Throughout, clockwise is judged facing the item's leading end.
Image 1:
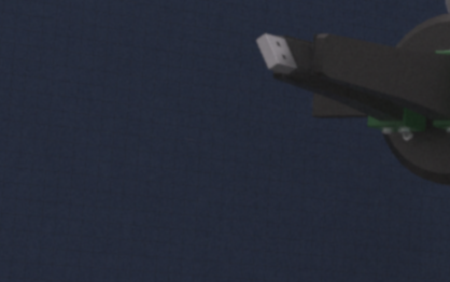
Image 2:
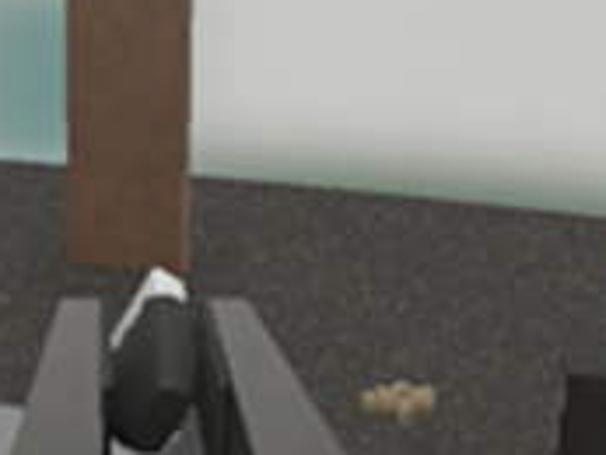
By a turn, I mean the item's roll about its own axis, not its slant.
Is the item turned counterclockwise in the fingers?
yes
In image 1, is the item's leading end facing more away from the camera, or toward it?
toward
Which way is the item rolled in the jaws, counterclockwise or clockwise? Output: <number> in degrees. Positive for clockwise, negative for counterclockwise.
-30
